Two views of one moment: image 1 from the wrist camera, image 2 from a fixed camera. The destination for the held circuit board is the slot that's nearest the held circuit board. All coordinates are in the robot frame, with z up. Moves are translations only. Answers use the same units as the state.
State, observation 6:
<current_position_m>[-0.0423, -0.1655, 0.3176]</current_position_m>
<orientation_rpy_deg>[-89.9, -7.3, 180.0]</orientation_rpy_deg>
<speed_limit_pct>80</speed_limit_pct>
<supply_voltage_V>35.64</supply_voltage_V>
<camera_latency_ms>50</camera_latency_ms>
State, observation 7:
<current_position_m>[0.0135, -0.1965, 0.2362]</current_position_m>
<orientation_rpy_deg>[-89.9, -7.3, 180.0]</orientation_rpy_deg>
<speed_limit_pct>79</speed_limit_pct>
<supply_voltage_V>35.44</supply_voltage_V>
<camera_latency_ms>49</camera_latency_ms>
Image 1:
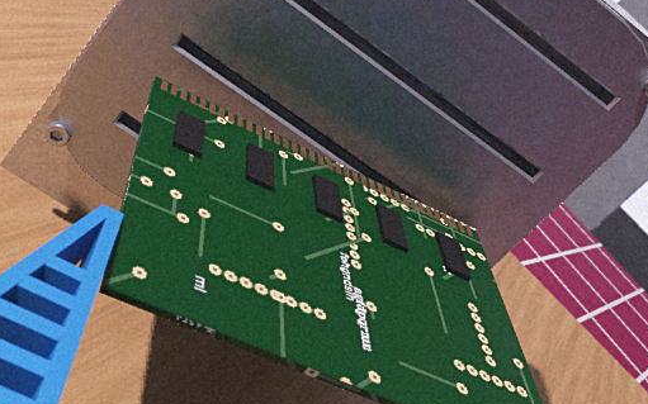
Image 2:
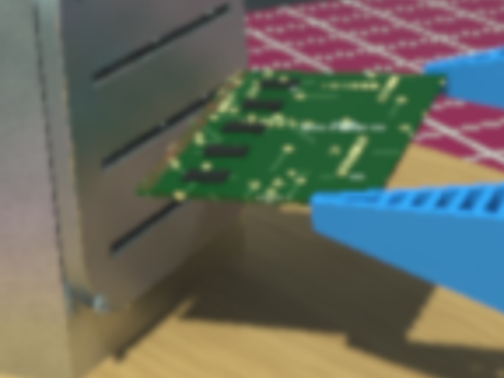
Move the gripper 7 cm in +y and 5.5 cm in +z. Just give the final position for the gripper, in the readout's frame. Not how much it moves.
[0.0135, -0.1265, 0.2912]
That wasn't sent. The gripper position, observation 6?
[-0.0423, -0.1655, 0.3176]
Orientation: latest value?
[-89.9, -7.3, 180.0]
